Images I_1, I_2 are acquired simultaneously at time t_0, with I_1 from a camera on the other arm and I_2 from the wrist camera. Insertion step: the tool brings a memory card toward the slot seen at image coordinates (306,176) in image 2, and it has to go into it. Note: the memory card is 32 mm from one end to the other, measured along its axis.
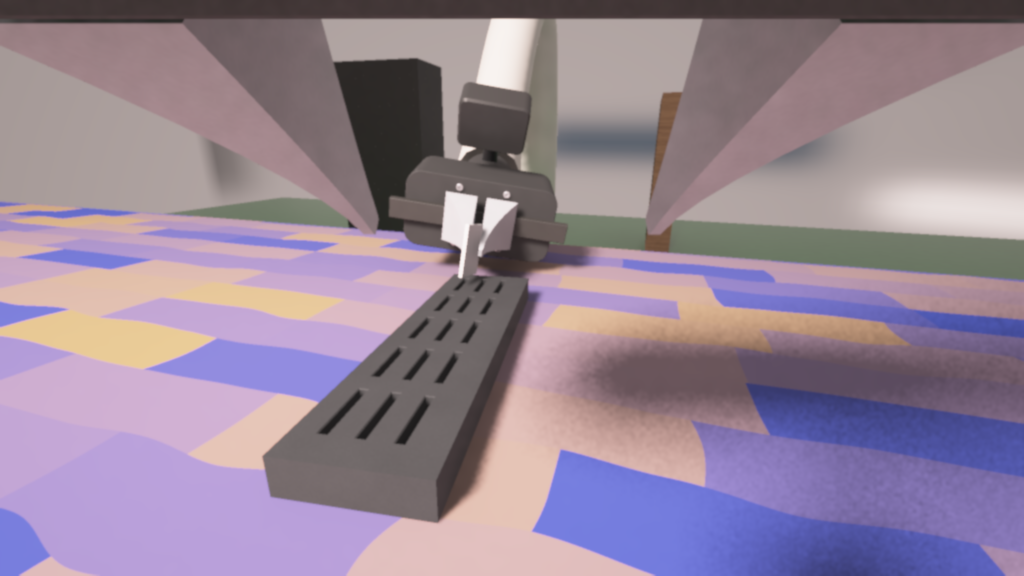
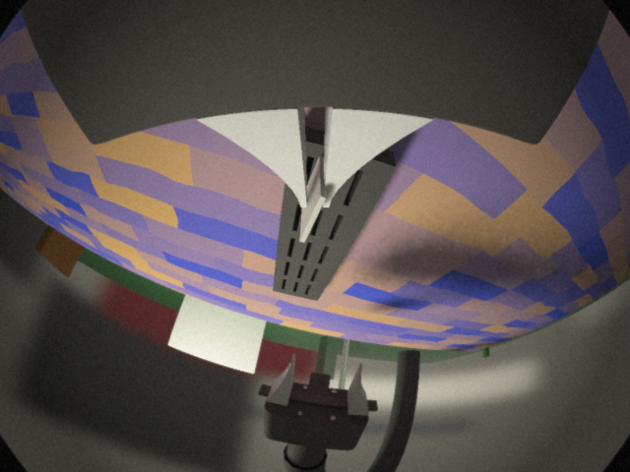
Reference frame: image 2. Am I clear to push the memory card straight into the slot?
No. Tilt the memory card's tail end 7 degrees left and 9 degrees farther from the camera, pivoting on its leading end. Twist it 8 degrees counterclockwise, as seen from its tail end. Move the memory card 2.9 mm left and 4.3 mm farther from the camera. Then slide it straight in.

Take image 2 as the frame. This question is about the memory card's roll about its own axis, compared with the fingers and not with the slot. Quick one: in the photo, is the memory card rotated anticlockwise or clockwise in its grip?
It's rotated clockwise in its grip.

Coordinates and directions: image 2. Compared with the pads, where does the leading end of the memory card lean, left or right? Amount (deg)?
0 degrees

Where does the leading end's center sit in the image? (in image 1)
[467, 275]

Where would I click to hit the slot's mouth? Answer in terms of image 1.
[461, 283]

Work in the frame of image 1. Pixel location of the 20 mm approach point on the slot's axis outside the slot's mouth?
[460, 252]

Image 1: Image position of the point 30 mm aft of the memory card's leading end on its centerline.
[474, 227]

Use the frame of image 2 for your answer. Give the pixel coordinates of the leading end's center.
[312, 177]

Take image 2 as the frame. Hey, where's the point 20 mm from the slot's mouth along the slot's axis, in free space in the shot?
[298, 204]

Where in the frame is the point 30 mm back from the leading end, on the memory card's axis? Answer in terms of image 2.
[311, 218]

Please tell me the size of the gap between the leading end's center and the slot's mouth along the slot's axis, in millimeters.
4.4 mm

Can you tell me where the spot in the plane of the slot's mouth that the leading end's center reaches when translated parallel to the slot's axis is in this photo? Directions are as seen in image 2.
[313, 172]

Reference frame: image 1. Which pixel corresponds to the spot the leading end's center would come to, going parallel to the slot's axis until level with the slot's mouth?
[467, 282]

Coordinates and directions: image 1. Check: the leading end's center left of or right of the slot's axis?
right

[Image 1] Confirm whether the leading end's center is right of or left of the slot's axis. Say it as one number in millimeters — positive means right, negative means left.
4.1
